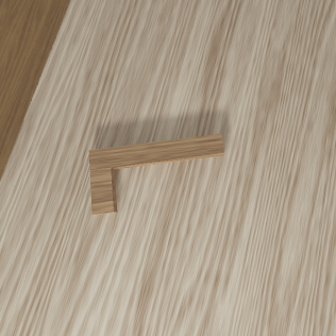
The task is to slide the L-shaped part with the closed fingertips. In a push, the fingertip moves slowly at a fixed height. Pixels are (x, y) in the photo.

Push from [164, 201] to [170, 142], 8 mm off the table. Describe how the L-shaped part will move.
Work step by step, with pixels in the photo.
In the photo, it goes mostly up.
The center of mass is at [144, 162].
The push's line passes right of the center of mass.
Pushing up, right of the center of mass, turns it counterclockwise.
Answer: It slides, and turns counterclockwise by about 25° (seen from above).
